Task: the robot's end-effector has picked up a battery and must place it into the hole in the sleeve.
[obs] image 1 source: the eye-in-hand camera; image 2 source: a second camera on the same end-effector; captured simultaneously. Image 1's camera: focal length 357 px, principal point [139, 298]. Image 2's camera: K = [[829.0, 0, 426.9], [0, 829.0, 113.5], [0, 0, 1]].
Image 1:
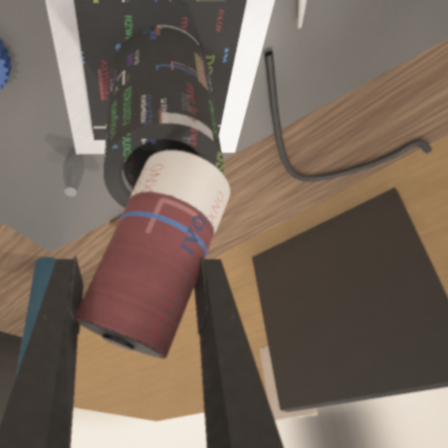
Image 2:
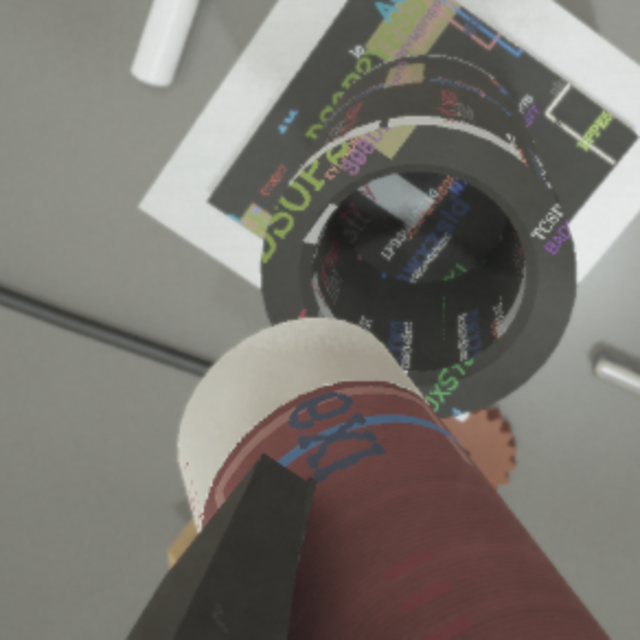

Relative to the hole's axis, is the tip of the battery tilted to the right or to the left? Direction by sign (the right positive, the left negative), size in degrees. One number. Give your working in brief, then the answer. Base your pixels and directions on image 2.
Tip at [294, 420]
20 mm back along its center line: [356, 543]
If it were straight, that would be at [256, 550]
The difference has a component of 96.5 px to the right
At about 10.92 px/mm, that's 96.5 / 10.92 = 8.8 mm
Its rear end leans asin(8.8 / 20) = 26° that way, so its tip points to the left
Answer: -26

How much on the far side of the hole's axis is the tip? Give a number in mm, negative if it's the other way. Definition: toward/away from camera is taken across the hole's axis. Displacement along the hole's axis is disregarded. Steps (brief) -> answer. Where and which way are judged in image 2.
Image 2: tip at [294, 420], hole at [418, 278]
Image 1: tip at [186, 182], hole at [163, 177]
Let g be the gap along the axis, d the offset away from image 2's camera, and s the offset to the right in image 2
s ≈ -11.7 mm
In image 2 it looks 16.7 mm out along the axis: 0.41 g + 0.9 d + 0.11 s = 16.7
In image 1 it looks 1.8 mm out along the axis: 0.68 g - 0.69 d + 0.26 s = 1.8
Solving: g = 18.7 mm, d = 11.4 mm
Answer: +11.4

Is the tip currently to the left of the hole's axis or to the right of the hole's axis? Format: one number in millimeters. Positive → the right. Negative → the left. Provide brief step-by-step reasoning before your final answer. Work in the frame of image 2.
Tip at [294, 420], hole at [418, 278]
Gap along the axis ≈ 18.8 mm
Pushed straight in, it lands at [318, 340]
Its miss has a component of 86.6 px to the left
Scale that way ≈ 7.43 px/mm
Offset = 86.6 / 7.43 = 11.7 mm
Answer: -11.7
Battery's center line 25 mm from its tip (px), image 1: [155, 256]
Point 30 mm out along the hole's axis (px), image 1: [166, 245]
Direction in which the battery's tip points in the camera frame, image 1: [0.38, -0.89, 0.23]
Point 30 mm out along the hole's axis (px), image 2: [410, 406]
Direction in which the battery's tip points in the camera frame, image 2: [-0.43, -0.25, 0.87]
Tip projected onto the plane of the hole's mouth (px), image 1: [183, 139]

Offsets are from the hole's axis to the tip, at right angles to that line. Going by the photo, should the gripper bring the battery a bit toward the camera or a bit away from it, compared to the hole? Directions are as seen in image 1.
A bit away from the camera, 14.5 mm.

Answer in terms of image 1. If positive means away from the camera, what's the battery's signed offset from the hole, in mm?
-14.5 mm

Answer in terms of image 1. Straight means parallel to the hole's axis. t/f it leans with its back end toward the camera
false

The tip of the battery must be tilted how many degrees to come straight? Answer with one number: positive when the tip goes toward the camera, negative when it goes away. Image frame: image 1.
-11°
